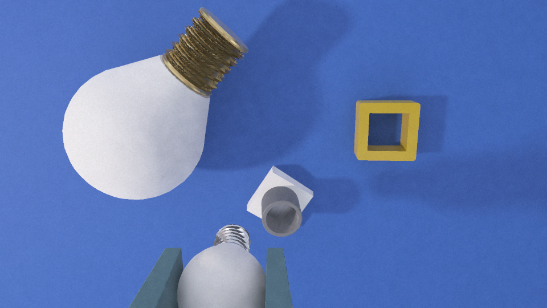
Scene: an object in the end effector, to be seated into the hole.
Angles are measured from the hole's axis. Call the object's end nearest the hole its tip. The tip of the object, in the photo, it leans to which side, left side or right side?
right
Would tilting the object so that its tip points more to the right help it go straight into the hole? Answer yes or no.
no
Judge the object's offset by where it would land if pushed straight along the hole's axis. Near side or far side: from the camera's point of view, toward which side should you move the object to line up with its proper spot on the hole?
Far side
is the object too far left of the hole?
yes
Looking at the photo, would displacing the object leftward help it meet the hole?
No
